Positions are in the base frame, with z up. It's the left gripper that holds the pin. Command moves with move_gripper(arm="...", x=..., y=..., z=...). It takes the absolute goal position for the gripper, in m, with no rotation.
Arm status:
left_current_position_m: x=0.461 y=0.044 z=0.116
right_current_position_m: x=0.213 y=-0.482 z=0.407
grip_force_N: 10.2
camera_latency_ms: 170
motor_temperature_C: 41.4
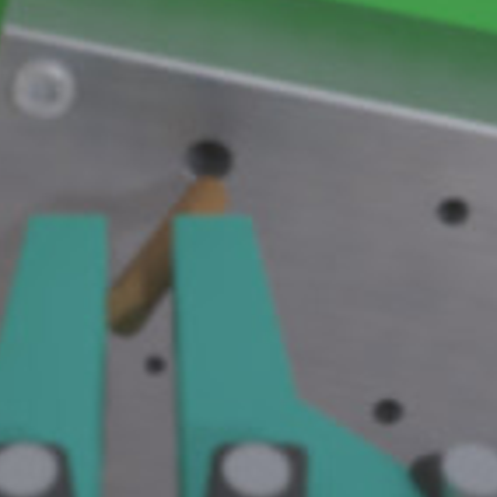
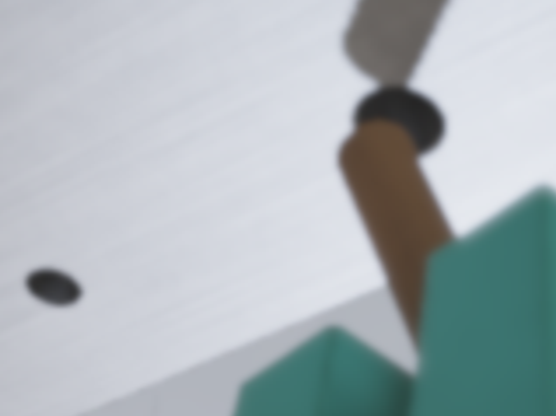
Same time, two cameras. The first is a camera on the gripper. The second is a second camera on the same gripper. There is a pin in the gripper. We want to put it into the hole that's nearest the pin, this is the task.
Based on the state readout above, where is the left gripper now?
x=0.461 y=0.044 z=0.116
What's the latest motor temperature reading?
41.4 C
